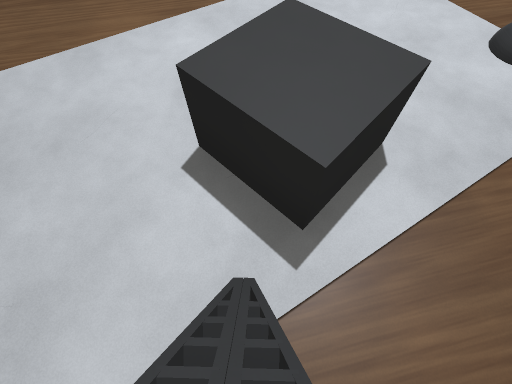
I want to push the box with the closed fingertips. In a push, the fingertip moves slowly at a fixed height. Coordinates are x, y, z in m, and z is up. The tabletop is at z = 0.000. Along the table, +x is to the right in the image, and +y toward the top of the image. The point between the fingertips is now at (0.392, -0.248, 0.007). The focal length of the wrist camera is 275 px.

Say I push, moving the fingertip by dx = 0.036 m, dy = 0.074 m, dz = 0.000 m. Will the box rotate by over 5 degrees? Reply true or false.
true
